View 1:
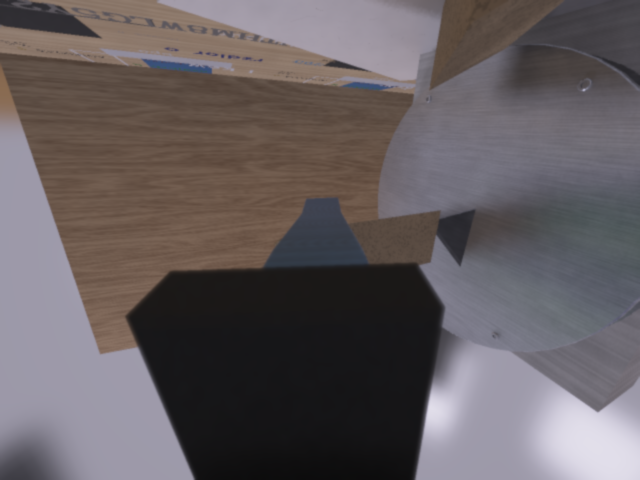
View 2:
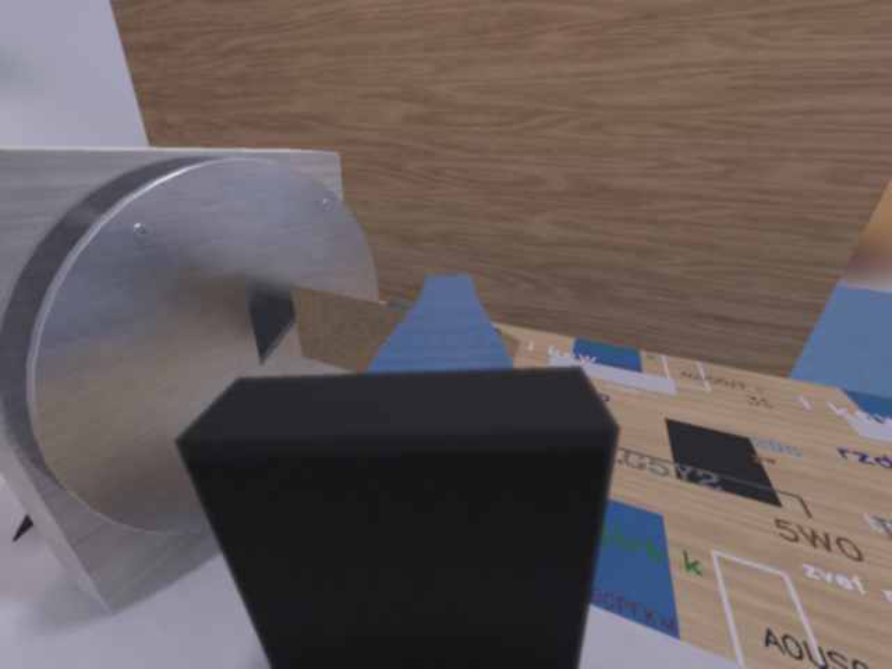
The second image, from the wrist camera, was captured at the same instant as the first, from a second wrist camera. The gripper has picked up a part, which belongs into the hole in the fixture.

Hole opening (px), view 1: [452, 232]
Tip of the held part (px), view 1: [424, 231]
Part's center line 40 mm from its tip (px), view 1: [370, 241]
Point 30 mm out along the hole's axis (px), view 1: [414, 239]
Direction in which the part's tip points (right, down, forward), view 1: [0.91, -0.15, 0.39]
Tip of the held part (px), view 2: [311, 314]
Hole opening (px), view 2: [273, 320]
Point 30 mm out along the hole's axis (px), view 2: [327, 336]
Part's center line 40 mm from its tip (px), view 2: [386, 332]
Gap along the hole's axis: 11.6 mm
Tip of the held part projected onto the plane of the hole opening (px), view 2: [292, 308]
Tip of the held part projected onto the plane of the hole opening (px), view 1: [438, 229]
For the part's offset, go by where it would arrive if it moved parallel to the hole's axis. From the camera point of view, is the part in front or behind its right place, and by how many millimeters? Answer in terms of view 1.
Behind, 10.4 mm
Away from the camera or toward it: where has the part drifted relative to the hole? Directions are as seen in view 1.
Away from it
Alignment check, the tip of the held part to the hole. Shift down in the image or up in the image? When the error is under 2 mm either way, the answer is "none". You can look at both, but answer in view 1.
Down
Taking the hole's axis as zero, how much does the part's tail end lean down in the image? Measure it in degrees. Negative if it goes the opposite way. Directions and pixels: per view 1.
+1
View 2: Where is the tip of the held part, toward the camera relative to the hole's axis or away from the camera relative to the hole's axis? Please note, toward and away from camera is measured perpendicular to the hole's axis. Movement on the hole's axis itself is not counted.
Away
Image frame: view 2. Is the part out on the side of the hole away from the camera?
Yes
